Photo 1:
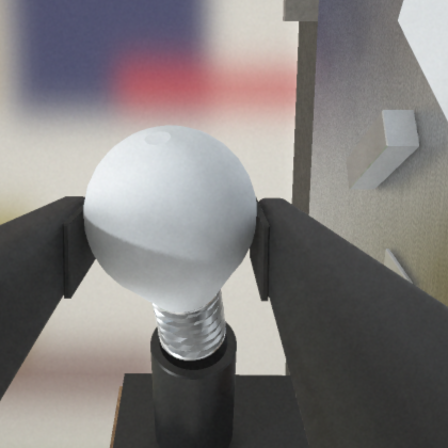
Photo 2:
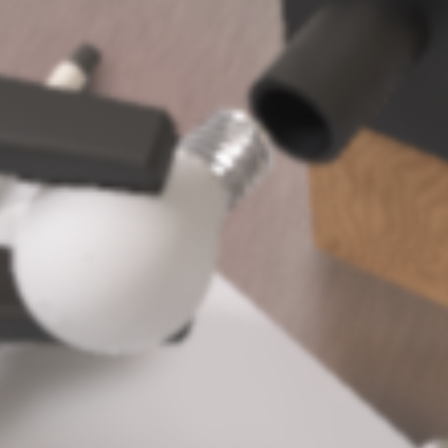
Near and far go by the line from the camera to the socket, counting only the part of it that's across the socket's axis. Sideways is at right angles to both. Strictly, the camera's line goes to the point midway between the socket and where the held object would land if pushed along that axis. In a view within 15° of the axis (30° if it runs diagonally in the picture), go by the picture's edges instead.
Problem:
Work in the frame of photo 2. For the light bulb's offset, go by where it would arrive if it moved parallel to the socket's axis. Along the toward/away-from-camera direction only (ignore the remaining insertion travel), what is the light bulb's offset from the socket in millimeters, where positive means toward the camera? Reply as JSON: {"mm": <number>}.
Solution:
{"mm": -3.1}
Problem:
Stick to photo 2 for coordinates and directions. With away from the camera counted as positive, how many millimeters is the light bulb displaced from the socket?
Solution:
3.1 mm
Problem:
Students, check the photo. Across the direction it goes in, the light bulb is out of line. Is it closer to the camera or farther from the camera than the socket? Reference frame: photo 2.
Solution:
Farther
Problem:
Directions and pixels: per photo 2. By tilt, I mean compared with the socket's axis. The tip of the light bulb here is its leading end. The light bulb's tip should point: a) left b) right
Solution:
a
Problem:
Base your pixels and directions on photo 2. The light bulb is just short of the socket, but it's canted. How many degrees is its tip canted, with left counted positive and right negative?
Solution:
-5.8°
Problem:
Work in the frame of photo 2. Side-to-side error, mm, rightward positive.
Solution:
-5.2 mm
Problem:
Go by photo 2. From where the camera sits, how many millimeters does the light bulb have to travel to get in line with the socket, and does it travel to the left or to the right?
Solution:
5.2 mm, to the right
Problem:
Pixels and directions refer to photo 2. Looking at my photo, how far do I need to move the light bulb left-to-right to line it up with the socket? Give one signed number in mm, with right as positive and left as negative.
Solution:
+5.2 mm
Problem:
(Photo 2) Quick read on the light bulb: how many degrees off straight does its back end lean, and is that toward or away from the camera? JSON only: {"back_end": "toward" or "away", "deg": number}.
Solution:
{"back_end": "toward", "deg": 4.5}
